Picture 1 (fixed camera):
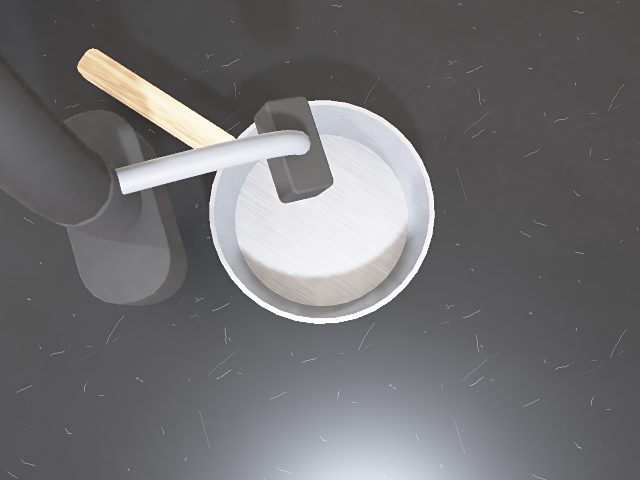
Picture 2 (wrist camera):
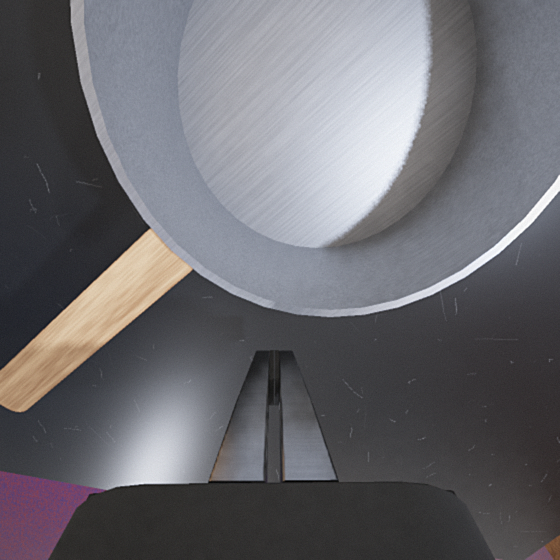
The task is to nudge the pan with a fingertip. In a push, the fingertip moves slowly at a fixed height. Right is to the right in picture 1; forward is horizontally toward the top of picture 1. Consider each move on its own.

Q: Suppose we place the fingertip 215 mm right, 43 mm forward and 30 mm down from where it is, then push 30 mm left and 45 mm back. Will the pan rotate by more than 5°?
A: Yes.

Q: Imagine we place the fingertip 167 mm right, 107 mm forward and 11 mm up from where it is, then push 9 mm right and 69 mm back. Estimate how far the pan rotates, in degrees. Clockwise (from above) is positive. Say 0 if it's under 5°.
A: 28

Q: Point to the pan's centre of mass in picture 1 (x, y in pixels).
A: (313, 211)

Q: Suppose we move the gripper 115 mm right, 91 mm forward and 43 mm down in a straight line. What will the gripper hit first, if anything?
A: The pan

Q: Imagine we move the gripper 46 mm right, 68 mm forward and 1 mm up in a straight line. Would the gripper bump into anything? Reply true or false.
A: true
